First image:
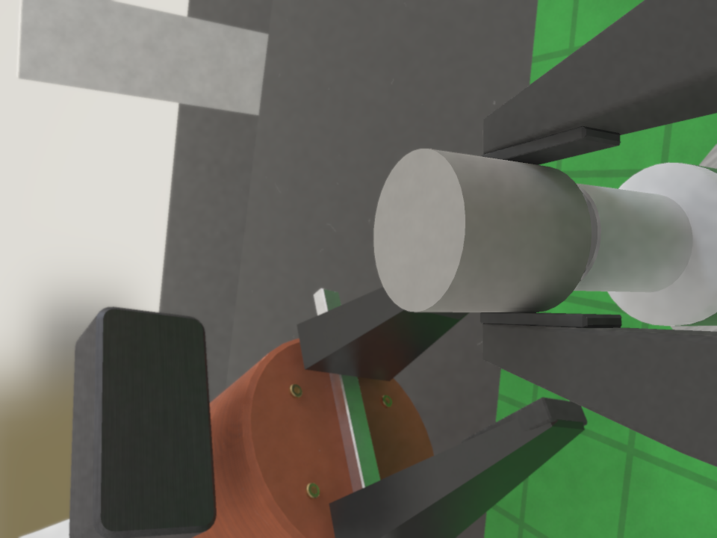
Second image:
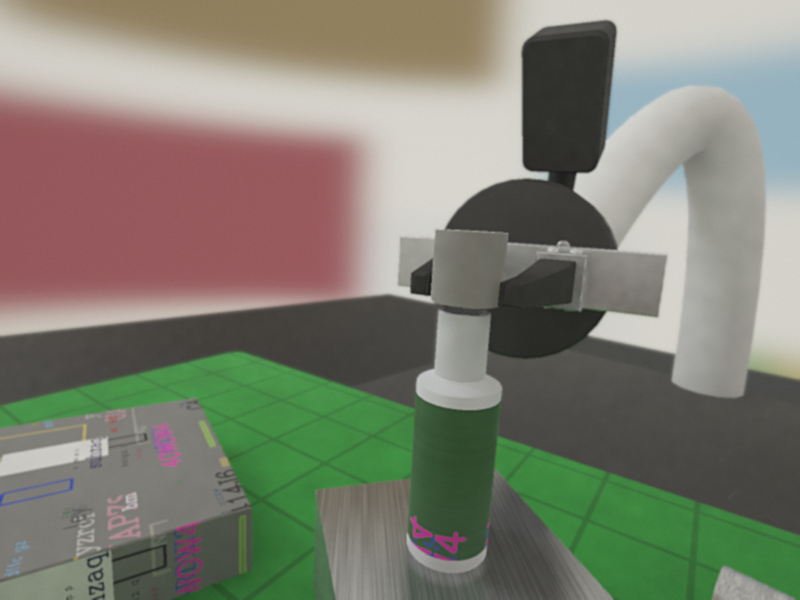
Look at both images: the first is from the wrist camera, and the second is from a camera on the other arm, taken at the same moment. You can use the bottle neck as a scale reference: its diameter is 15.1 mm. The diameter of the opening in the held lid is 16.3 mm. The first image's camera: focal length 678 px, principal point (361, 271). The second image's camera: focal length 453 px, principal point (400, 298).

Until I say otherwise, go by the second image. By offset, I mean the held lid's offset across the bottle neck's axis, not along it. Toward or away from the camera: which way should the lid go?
Away from the camera
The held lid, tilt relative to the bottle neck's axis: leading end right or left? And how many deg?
0°
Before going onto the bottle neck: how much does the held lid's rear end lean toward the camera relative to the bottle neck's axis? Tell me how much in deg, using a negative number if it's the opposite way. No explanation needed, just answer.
0
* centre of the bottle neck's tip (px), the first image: (556, 236)
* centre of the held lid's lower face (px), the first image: (535, 239)
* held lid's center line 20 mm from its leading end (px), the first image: (415, 230)
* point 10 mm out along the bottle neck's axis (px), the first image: (501, 231)
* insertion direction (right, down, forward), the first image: [0.87, 0.03, 0.49]
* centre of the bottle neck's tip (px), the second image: (464, 310)
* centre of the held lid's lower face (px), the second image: (465, 302)
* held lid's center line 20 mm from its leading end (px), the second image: (471, 231)
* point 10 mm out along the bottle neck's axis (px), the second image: (467, 276)
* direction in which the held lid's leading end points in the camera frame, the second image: [-0.05, 0.98, 0.17]
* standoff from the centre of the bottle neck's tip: 3 mm
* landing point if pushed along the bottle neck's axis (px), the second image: (465, 311)
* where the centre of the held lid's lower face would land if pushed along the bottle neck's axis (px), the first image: (550, 240)
